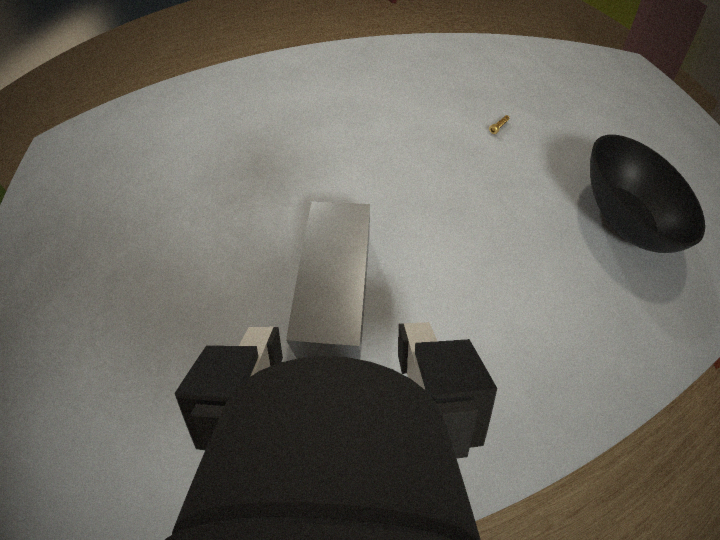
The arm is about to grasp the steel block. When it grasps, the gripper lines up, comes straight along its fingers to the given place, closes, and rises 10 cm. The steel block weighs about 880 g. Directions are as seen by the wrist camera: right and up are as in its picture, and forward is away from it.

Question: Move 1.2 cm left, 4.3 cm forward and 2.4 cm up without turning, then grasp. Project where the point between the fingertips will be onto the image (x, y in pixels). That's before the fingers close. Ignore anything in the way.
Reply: (322, 285)

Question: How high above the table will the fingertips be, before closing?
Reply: 1.7 cm

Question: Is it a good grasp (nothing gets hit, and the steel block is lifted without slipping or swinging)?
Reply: Yes.

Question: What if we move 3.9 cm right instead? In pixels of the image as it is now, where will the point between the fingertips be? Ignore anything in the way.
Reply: (423, 341)

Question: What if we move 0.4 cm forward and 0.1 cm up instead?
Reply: (339, 337)
